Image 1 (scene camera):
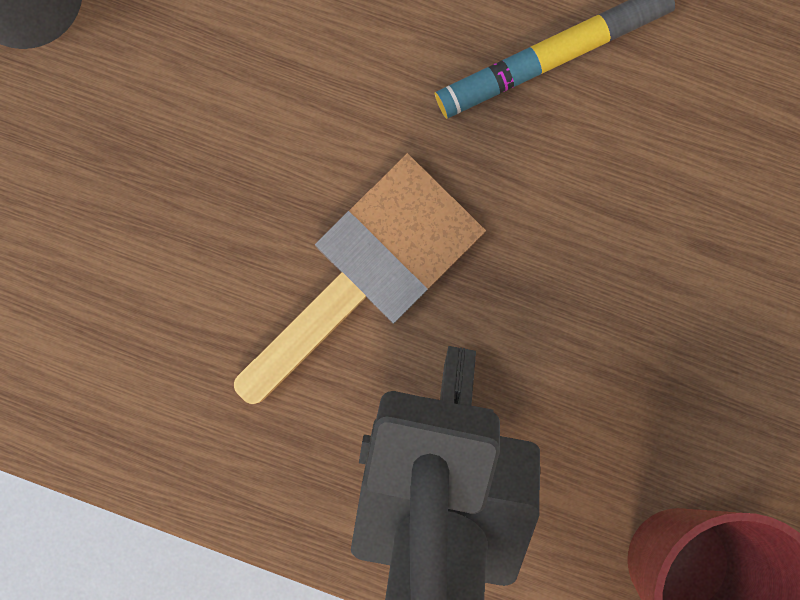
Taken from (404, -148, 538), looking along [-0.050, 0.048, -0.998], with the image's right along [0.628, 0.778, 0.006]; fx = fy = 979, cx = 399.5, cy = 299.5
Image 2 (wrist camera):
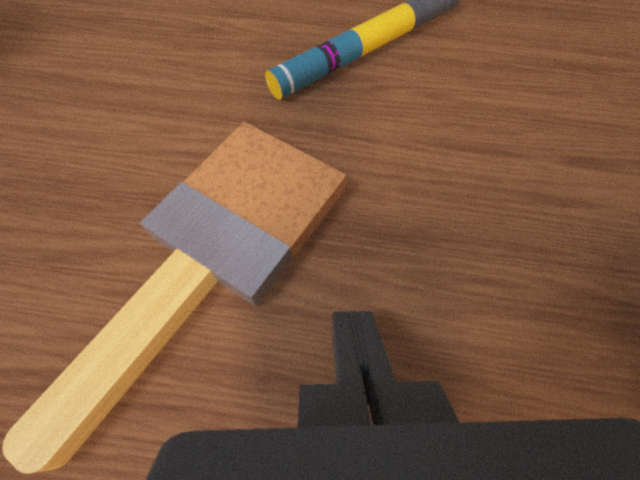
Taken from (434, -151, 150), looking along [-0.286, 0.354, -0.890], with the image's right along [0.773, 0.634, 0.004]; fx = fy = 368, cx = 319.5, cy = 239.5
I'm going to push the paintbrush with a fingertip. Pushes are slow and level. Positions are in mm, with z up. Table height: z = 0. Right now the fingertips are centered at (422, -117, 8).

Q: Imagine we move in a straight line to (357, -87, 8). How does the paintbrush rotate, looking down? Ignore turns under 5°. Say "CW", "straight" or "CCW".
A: CCW
